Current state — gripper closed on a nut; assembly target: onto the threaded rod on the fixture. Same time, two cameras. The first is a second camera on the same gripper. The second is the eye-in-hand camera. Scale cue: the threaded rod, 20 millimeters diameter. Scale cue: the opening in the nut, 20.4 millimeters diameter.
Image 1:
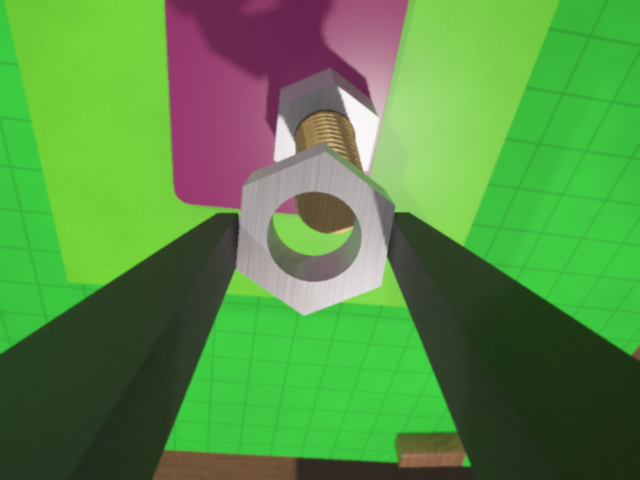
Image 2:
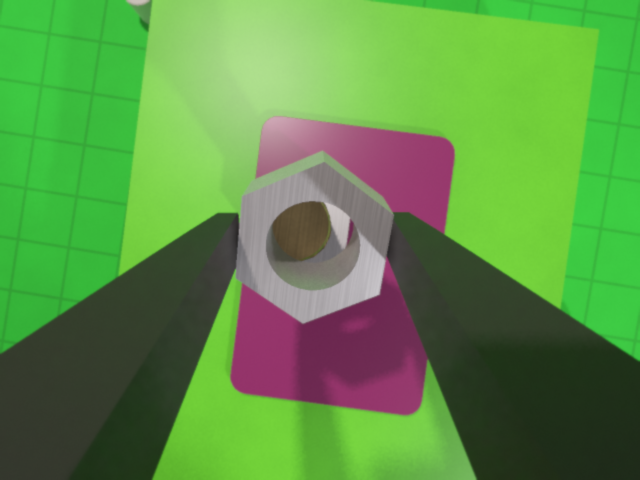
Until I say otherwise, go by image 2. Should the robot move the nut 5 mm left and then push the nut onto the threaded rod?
No. Tilt the nut's back end 18 deg up in the image, pivoting on its leading end. Then make that move, and slide it straight on.
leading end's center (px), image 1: (314, 216)
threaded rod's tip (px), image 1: (333, 205)
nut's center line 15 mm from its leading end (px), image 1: (314, 235)
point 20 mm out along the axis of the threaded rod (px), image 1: (339, 252)
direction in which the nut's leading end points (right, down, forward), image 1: [-0.01, -0.31, 0.95]
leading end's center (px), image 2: (313, 224)
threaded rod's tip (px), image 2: (294, 224)
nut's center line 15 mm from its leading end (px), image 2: (313, 244)
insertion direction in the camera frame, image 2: [0.01, -0.01, 1.00]
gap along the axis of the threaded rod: 5 mm
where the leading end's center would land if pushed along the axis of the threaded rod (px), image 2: (313, 225)
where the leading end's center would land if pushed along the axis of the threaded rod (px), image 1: (313, 205)
